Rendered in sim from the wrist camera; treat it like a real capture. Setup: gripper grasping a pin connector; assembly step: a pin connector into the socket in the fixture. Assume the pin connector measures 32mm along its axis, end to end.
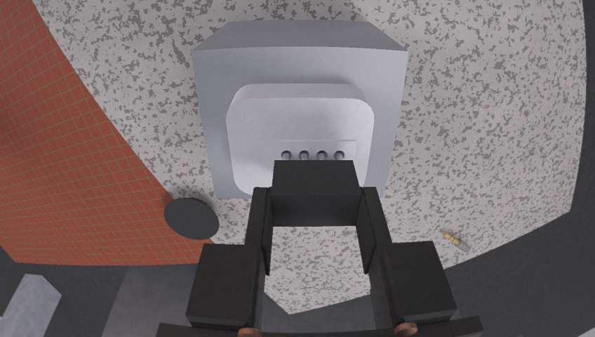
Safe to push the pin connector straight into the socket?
Yes. It's lined up and straight, so push it straight in.
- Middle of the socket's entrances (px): (313, 162)
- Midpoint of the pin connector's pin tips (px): (312, 163)
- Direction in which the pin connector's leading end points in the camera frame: [0.00, -0.57, 0.82]
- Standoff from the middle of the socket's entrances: 0.2 mm
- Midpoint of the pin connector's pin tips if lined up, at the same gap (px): (313, 162)
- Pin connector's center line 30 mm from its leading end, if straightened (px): (315, 207)
